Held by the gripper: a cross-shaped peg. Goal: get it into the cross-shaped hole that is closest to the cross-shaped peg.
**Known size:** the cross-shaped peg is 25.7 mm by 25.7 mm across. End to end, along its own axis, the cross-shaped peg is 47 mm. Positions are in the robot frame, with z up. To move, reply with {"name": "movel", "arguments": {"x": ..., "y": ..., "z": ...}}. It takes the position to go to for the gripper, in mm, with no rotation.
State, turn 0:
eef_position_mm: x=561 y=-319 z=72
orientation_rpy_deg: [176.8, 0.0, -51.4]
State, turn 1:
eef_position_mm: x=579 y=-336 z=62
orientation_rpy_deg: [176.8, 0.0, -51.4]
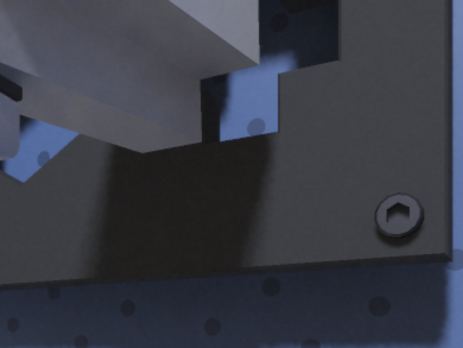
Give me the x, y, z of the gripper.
x=579 y=-336 z=62

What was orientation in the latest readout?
[176.8, 0.0, -51.4]

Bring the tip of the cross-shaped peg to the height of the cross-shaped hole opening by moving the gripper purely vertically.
{"name": "movel", "arguments": {"x": 579, "y": -336, "z": 52}}

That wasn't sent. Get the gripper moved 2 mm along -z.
{"name": "movel", "arguments": {"x": 579, "y": -336, "z": 60}}
